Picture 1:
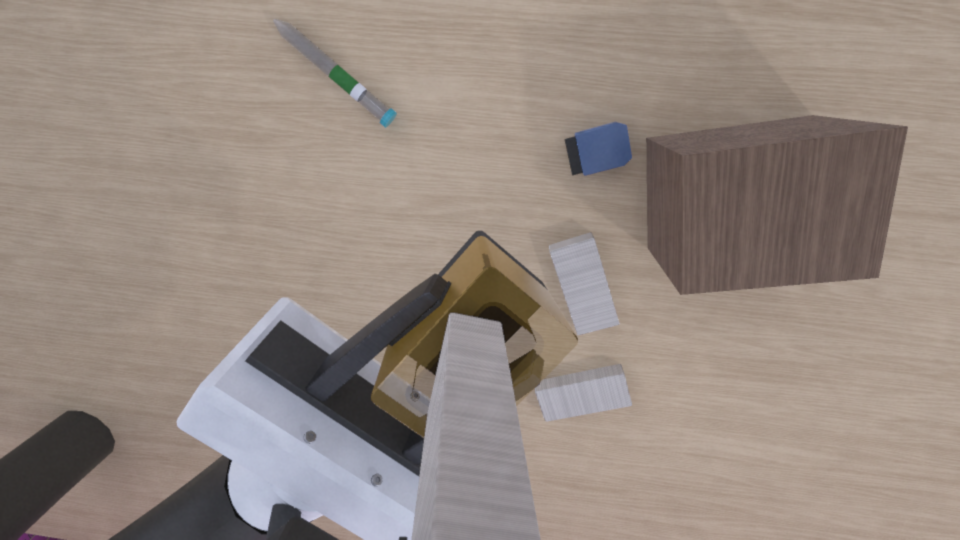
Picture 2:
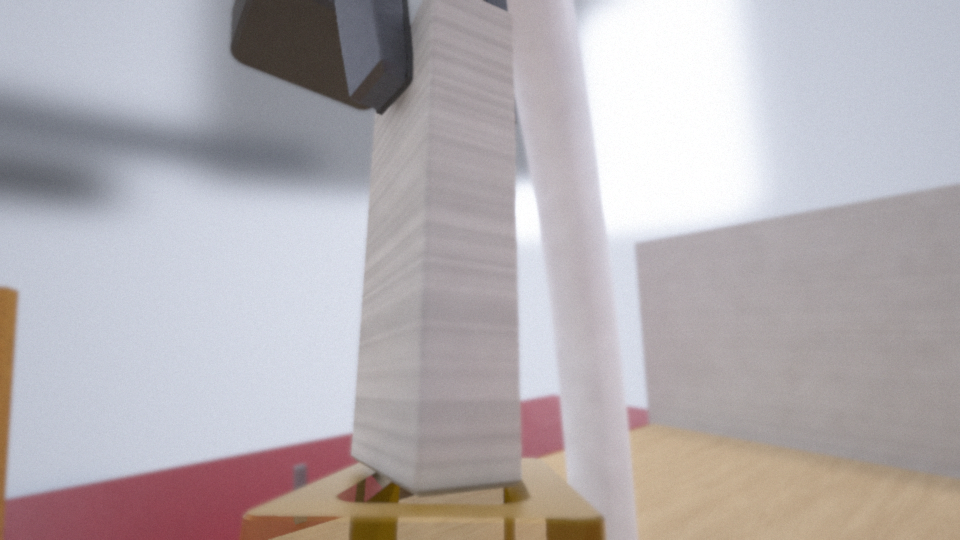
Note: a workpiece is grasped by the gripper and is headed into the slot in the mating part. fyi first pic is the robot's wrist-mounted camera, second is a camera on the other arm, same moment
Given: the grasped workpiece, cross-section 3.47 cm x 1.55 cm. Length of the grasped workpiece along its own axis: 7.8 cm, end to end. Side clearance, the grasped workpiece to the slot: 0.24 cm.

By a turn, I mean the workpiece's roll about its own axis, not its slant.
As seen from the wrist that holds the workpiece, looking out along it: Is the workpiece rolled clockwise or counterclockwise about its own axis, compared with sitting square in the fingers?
clockwise
